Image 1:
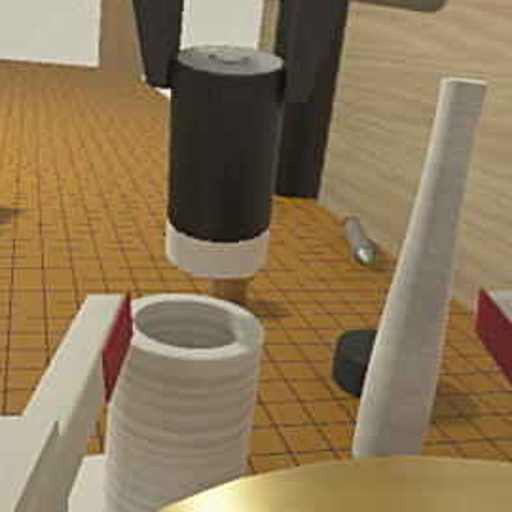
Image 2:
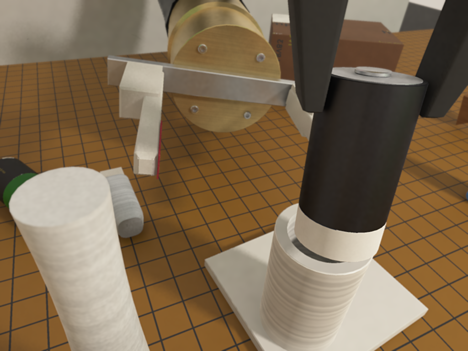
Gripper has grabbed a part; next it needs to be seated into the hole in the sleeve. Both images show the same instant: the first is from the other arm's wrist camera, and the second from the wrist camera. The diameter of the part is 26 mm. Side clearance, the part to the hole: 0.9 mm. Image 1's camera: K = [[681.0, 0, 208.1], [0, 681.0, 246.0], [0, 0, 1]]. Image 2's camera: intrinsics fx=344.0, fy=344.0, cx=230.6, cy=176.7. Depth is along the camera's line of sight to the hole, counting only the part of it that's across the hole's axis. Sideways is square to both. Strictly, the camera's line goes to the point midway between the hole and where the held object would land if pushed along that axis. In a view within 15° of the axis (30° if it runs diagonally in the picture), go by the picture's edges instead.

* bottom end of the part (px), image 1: [216, 252]
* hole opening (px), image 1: [189, 322]
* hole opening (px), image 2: [324, 233]
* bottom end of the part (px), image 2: [335, 236]
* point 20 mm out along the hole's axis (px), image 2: [336, 192]
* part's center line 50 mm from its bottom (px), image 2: [372, 74]
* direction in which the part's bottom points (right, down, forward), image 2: [-0.06, 0.90, 0.43]
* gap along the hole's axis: 14.0 mm
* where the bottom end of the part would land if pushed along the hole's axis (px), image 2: [325, 264]
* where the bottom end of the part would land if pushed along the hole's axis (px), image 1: [210, 302]
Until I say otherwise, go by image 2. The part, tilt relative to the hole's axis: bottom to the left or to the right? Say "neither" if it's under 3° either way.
right
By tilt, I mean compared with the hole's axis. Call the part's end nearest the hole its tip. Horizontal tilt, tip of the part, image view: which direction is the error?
Right
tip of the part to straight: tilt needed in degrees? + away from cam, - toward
+11°
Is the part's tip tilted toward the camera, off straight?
Yes.
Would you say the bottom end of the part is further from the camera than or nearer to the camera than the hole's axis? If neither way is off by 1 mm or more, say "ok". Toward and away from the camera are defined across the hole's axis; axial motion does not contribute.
nearer
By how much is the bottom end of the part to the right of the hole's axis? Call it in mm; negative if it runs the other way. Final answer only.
3.7
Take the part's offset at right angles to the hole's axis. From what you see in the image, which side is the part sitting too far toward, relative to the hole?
The right
